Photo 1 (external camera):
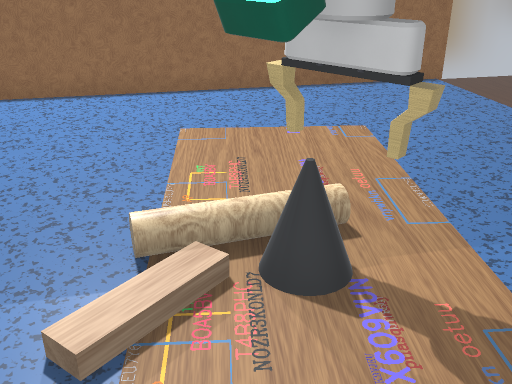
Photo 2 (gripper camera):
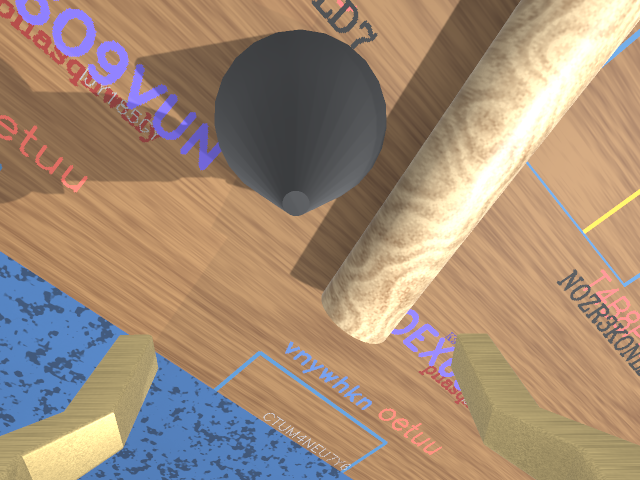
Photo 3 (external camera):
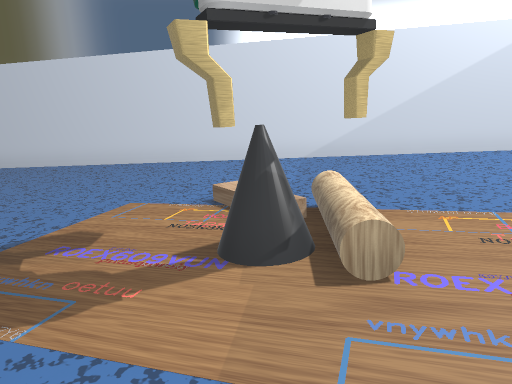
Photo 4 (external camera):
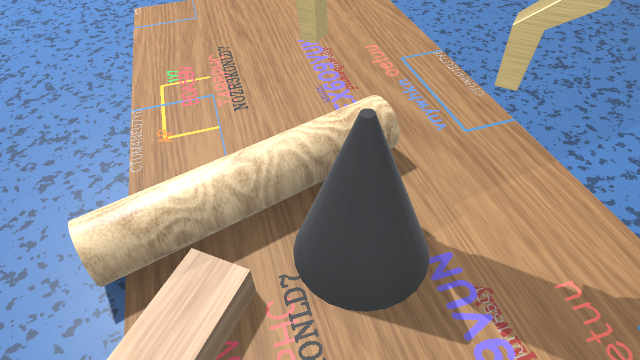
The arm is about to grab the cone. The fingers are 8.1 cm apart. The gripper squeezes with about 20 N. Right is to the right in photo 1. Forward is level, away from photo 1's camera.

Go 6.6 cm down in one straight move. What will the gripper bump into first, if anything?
The rod
